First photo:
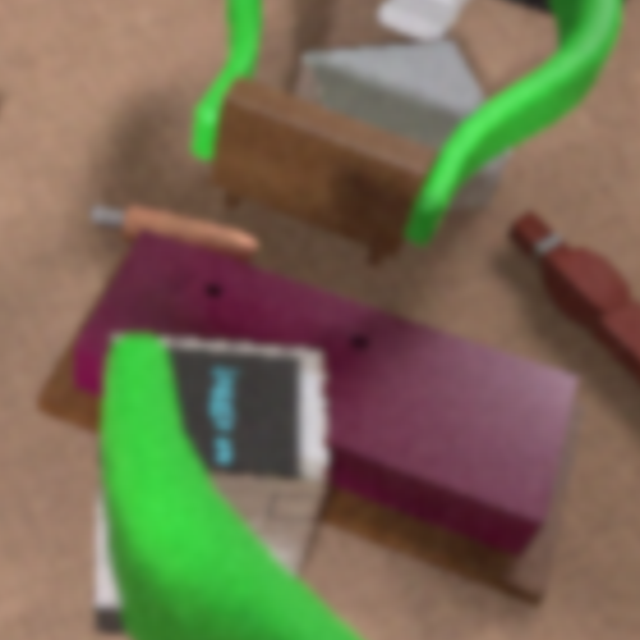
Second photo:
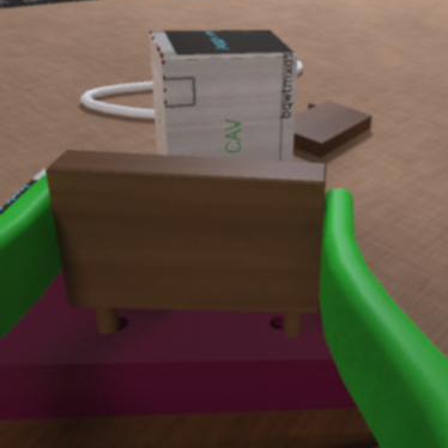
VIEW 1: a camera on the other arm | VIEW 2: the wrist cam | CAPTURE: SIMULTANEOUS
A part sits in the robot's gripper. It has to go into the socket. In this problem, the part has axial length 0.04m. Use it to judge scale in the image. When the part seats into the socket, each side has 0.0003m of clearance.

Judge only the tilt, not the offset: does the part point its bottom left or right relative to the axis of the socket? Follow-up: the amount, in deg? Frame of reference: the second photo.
1 degree right

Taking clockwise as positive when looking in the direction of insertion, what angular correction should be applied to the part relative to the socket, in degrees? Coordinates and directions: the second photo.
-4°

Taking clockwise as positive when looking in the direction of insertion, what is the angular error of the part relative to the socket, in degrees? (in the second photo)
4°
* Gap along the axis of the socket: 13.6 mm
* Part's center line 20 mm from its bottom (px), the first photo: (314, 181)
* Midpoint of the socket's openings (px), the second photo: (200, 323)
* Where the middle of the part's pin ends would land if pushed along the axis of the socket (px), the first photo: (294, 266)
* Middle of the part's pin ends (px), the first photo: (301, 232)

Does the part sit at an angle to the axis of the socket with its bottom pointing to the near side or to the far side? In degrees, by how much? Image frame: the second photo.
3 degrees to the near side

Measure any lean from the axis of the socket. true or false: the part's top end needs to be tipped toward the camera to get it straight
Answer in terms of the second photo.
true
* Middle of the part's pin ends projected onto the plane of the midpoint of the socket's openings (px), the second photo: (203, 375)

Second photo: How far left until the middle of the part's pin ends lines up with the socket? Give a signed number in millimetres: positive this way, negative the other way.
0.3
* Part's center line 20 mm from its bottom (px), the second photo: (198, 254)
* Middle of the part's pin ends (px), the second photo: (202, 331)
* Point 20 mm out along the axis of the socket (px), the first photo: (296, 265)
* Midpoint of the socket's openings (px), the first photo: (285, 315)

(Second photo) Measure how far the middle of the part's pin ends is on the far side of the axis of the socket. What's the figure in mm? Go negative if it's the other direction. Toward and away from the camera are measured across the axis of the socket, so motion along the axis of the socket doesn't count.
-16.9
